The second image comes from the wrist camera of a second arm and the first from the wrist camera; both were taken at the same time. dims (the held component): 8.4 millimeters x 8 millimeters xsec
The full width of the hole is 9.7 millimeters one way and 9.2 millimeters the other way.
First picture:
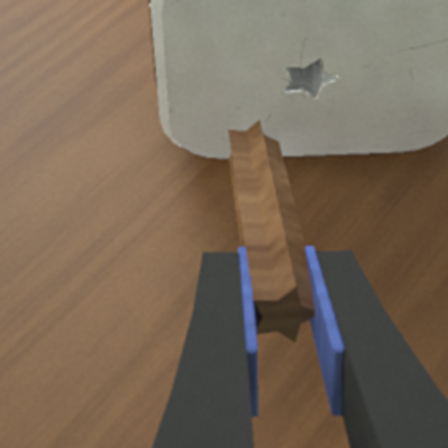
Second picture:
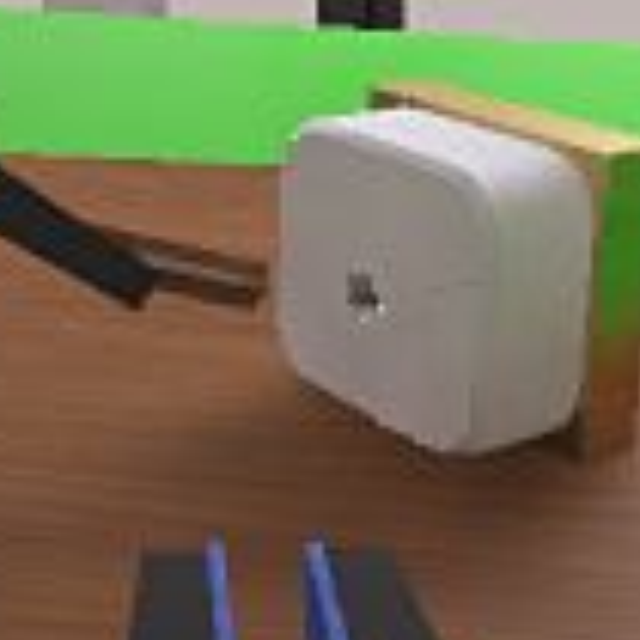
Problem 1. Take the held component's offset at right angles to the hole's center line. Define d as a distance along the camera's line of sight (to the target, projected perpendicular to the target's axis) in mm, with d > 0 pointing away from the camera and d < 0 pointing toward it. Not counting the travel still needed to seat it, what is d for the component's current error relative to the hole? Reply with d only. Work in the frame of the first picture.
-3

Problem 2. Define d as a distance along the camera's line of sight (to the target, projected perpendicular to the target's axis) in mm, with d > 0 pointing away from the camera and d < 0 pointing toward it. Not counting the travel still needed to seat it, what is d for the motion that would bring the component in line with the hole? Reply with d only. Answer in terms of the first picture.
3

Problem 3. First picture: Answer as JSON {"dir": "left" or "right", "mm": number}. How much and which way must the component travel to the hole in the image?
{"dir": "right", "mm": 11}

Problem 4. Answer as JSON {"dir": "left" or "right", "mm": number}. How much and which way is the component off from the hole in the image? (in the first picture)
{"dir": "left", "mm": 11}

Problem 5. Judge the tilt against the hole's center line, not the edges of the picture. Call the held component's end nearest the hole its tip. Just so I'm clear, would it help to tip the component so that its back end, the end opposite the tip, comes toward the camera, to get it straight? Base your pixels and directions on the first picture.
No

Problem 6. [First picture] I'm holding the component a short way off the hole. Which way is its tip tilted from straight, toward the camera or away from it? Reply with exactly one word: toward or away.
away

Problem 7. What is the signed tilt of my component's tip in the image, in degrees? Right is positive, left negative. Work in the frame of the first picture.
-4°
